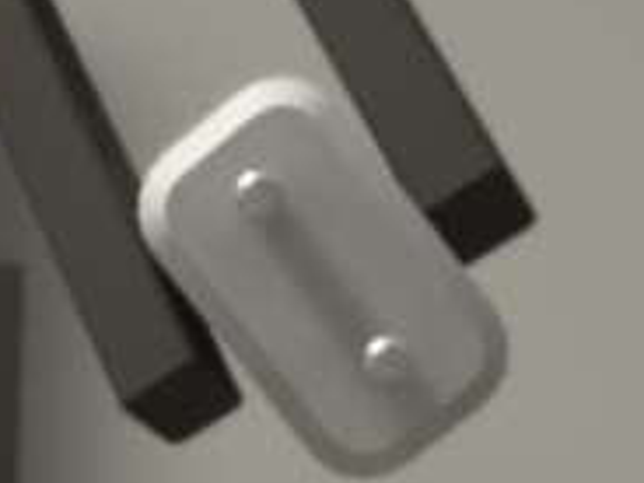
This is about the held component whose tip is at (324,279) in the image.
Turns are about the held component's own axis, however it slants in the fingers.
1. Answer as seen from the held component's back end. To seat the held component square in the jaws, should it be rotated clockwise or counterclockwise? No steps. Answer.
Counterclockwise
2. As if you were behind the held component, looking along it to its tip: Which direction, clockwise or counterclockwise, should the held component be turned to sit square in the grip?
Counterclockwise
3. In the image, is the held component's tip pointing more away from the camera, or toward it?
Toward
